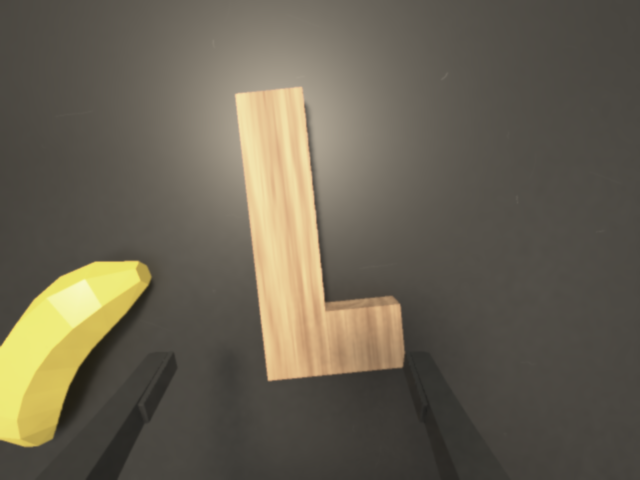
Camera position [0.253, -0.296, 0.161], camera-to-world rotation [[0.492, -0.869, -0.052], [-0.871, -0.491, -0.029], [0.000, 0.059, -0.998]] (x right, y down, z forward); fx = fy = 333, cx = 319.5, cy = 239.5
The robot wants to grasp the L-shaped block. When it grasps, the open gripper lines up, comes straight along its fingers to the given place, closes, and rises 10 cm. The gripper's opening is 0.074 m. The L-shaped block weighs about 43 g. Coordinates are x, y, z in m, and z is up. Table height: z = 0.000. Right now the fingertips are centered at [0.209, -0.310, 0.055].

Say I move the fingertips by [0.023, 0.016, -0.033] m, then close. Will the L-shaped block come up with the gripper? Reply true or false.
false

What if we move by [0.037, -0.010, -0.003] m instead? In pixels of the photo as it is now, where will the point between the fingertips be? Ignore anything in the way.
[370, 274]

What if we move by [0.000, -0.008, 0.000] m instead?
[310, 370]

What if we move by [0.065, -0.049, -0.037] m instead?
[469, 250]

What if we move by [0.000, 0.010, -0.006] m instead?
[266, 338]
